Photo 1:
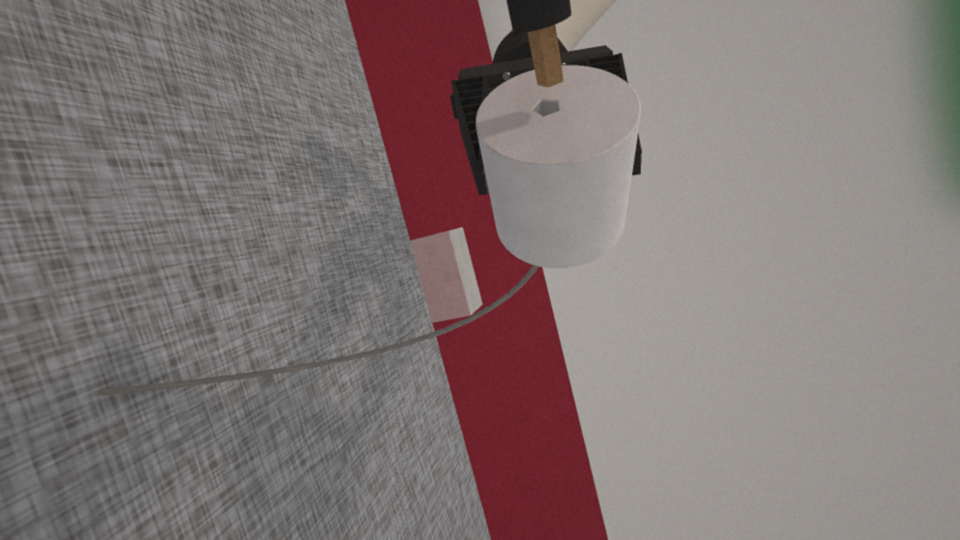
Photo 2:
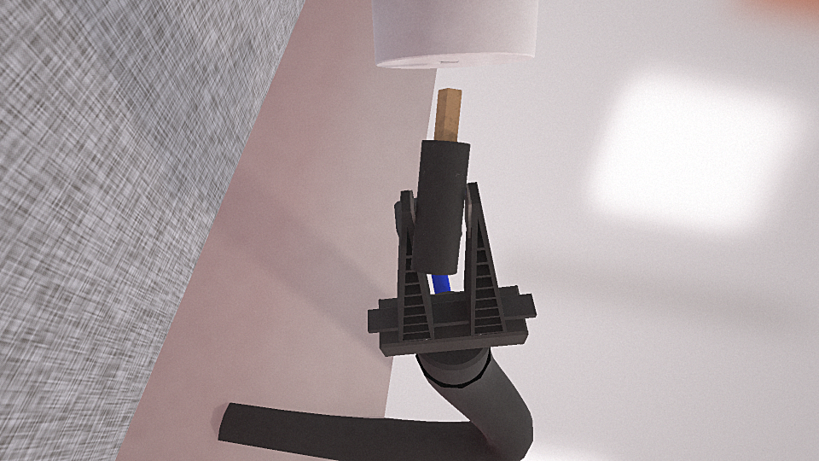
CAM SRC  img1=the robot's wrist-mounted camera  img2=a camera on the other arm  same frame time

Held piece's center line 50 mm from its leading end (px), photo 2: (437, 228)
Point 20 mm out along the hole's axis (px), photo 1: (543, 49)
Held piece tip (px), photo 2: (451, 90)
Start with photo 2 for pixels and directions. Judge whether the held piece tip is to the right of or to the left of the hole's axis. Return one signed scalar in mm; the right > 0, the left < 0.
+1.9
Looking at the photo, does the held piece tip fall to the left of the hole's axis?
No
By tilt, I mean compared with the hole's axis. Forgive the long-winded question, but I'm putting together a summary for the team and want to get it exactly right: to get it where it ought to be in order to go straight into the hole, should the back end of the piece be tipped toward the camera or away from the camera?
Away
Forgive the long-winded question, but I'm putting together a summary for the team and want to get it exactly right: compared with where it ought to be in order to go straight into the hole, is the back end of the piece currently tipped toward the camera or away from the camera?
Toward
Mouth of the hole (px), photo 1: (546, 106)
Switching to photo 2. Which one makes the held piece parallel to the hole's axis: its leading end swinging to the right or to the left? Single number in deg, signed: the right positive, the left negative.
-6
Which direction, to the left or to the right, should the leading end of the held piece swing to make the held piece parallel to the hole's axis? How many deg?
Left, 6°
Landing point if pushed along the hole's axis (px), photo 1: (552, 106)
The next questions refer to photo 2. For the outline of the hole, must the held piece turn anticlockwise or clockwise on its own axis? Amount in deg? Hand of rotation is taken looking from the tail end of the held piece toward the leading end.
0°
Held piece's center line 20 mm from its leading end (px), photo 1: (540, 14)
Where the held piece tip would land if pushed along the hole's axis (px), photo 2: (451, 62)
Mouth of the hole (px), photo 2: (445, 62)
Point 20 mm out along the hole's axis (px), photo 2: (445, 122)
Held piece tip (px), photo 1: (551, 81)
